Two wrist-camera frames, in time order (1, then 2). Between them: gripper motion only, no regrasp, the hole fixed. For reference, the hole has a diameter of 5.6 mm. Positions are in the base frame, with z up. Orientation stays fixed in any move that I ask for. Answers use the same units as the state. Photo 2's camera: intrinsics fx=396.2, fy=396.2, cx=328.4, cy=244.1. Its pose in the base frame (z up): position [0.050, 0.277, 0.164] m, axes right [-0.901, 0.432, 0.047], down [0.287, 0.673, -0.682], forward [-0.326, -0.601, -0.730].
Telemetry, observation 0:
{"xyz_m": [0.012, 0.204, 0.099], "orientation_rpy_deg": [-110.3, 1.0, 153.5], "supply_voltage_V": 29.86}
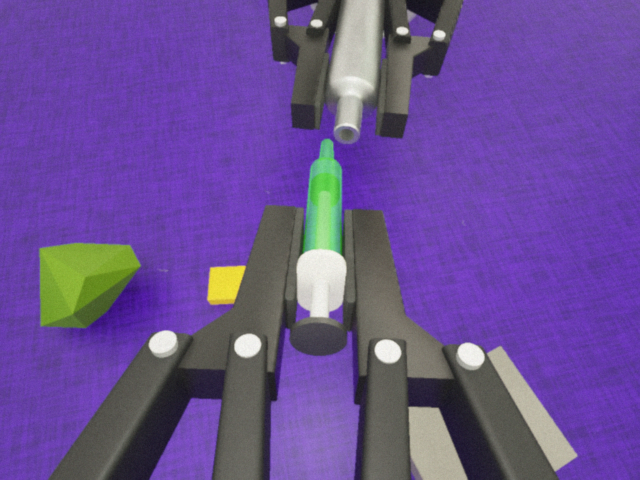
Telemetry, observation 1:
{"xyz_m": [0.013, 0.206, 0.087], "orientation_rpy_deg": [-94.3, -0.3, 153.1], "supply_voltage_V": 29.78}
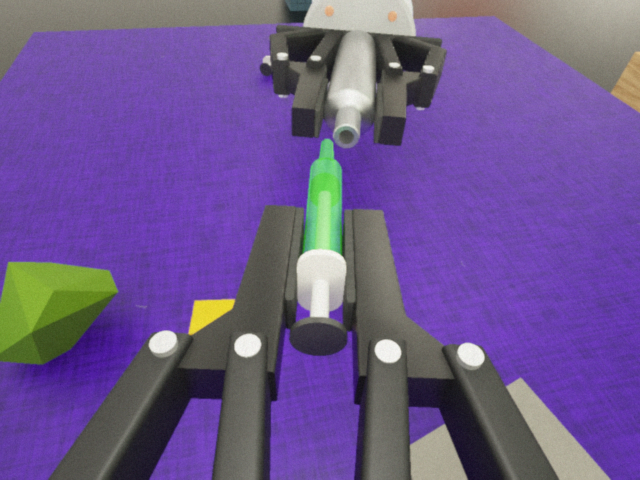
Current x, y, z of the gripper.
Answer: [0.013, 0.206, 0.087]
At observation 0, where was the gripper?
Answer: [0.012, 0.204, 0.099]
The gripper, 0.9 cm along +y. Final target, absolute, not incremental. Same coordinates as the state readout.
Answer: [0.013, 0.215, 0.087]
